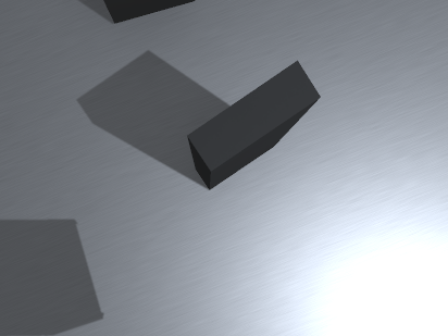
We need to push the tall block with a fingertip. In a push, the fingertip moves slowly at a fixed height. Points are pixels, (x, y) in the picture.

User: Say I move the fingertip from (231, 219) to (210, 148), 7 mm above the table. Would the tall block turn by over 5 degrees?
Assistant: Yes.
